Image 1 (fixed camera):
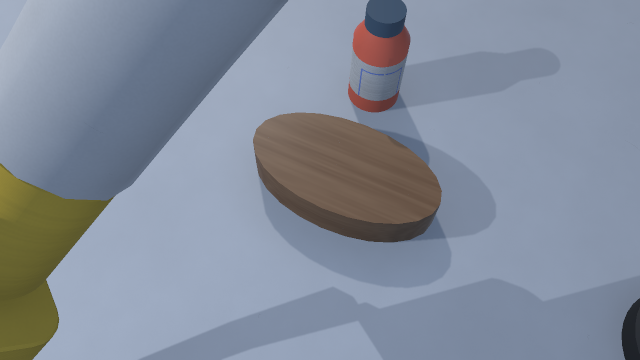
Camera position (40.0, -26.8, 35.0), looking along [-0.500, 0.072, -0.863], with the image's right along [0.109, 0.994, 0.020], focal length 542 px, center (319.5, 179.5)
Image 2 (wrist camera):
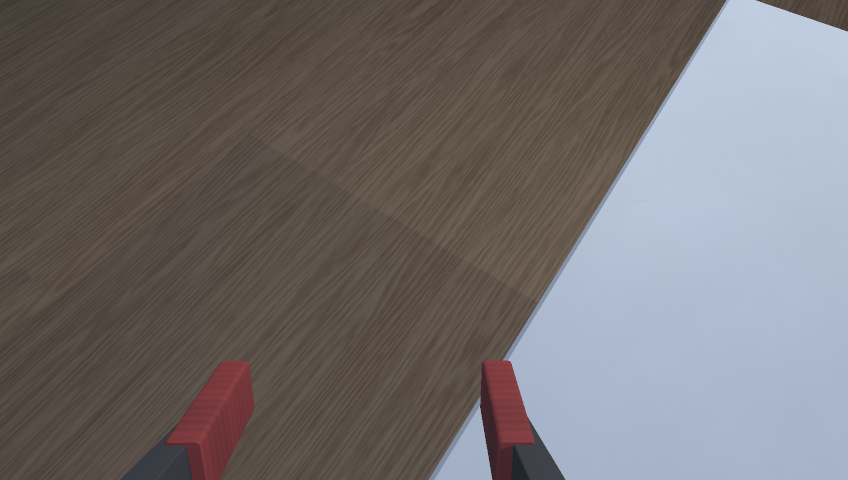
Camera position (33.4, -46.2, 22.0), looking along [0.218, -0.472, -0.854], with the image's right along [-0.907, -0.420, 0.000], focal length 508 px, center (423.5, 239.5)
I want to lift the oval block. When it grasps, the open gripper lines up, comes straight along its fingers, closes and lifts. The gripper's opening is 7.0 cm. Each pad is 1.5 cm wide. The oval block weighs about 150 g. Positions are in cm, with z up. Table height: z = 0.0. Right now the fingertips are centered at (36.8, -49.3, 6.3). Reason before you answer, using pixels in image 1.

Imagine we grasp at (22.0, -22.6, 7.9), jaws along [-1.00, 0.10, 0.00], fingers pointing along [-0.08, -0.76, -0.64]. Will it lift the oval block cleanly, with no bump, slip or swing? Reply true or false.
Open fingertips: (345, 99) and (349, 196)
Their height above the table: 7.9 cm
Way in: clear.
Between the pads: nothing. They close 5.6 cm to the side of it.
Answer: false
